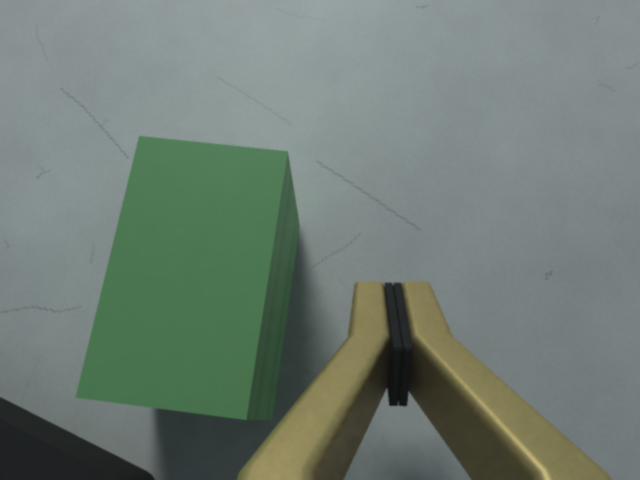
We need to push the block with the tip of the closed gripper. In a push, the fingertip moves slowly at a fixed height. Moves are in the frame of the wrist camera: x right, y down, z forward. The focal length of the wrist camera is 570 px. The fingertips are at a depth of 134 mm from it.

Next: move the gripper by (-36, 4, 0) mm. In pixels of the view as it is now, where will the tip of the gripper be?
(238, 325)

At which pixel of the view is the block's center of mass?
(212, 292)

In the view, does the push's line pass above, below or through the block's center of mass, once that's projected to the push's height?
Below it

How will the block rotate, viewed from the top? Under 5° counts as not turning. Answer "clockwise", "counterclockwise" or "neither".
clockwise
